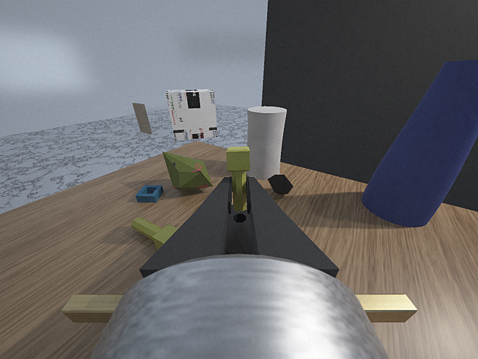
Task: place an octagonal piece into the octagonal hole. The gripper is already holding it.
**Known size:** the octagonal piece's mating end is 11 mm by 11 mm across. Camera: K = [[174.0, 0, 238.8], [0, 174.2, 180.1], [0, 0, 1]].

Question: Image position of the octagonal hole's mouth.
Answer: (239, 218)
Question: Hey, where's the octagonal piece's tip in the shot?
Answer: (240, 208)
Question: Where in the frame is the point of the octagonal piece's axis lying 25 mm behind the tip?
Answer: (239, 180)
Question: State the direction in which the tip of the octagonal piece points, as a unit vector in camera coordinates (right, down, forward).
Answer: [0.03, 0.94, 0.34]
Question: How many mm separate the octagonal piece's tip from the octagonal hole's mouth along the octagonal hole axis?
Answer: 13 mm
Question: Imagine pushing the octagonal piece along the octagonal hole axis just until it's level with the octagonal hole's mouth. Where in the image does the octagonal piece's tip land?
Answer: (240, 219)
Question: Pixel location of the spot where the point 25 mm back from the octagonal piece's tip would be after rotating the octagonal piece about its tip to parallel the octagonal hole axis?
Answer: (240, 182)
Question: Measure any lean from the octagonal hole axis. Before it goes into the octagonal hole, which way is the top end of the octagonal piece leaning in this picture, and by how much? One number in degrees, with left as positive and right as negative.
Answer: 2°
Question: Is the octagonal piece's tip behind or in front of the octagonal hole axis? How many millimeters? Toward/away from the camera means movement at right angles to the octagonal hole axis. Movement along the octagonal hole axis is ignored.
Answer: 2 mm in front
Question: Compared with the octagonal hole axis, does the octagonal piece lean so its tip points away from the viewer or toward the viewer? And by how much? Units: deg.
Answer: 12 degrees toward
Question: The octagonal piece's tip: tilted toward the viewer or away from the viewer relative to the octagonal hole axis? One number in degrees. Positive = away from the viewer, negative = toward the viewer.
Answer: -12
